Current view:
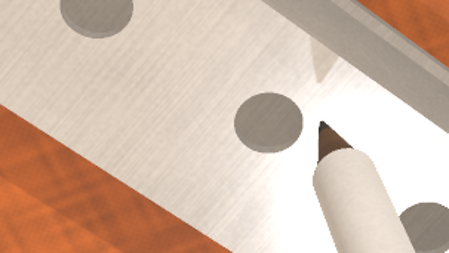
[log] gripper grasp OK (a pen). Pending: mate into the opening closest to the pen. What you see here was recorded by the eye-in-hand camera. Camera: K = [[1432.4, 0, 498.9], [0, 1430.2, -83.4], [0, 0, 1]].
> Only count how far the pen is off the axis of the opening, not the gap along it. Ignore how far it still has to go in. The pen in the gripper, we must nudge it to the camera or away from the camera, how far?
Away from the camera, 3.2 mm.
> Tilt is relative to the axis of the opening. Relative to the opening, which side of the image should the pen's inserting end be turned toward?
Right
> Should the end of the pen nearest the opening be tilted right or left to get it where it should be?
right
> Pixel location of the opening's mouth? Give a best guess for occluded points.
(268, 123)
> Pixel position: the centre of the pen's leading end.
(322, 123)
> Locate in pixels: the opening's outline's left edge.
(234, 123)
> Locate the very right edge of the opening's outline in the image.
(303, 123)
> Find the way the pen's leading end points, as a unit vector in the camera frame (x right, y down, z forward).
[-0.30, -0.33, 0.90]
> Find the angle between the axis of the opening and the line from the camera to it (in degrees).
28°
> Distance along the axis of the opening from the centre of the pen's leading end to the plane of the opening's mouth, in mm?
6.1 mm
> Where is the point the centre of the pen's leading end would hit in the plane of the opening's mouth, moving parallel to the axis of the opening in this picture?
(321, 104)
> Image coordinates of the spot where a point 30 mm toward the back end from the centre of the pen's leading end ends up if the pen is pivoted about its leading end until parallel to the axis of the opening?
(324, 235)
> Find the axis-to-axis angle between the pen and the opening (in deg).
10°
